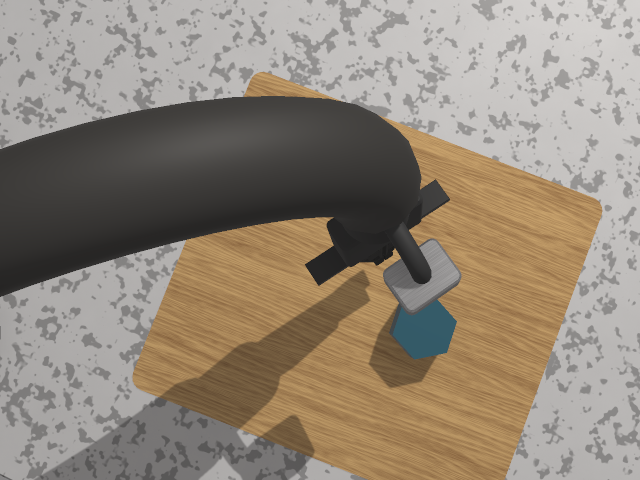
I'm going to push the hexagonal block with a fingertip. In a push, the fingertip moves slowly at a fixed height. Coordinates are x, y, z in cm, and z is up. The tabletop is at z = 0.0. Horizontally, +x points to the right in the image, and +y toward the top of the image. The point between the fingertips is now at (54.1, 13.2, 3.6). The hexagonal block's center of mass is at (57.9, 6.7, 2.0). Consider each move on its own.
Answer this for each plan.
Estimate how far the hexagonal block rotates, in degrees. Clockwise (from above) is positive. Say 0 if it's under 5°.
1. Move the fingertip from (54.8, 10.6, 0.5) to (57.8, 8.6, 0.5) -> 11
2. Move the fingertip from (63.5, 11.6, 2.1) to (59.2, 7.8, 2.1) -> 0
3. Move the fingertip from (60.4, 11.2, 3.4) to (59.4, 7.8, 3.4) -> 10
